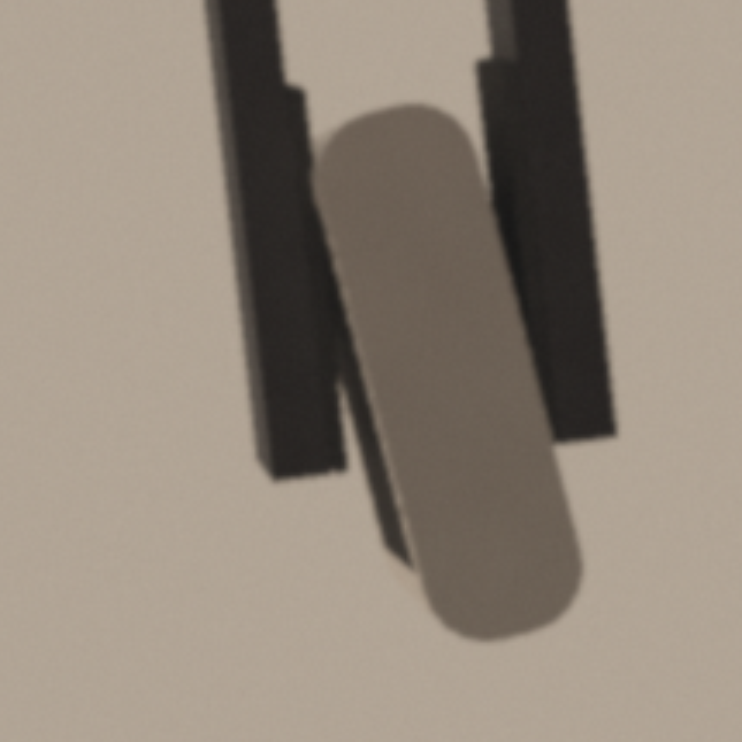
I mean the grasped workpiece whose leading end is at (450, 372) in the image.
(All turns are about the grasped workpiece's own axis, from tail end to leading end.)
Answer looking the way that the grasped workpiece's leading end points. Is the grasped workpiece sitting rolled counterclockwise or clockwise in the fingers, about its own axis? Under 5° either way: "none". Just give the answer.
clockwise
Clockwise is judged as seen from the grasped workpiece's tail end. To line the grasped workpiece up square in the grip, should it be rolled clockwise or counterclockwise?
counterclockwise
